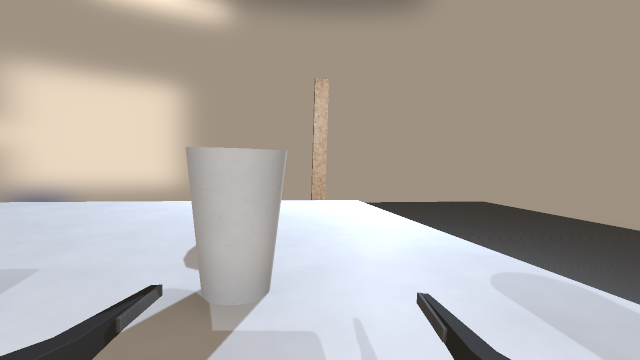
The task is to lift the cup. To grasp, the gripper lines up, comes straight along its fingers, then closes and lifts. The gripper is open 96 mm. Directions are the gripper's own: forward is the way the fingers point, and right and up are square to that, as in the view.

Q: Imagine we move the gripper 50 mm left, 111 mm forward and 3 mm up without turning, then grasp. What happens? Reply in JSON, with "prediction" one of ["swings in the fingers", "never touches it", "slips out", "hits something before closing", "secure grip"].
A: {"prediction": "secure grip"}
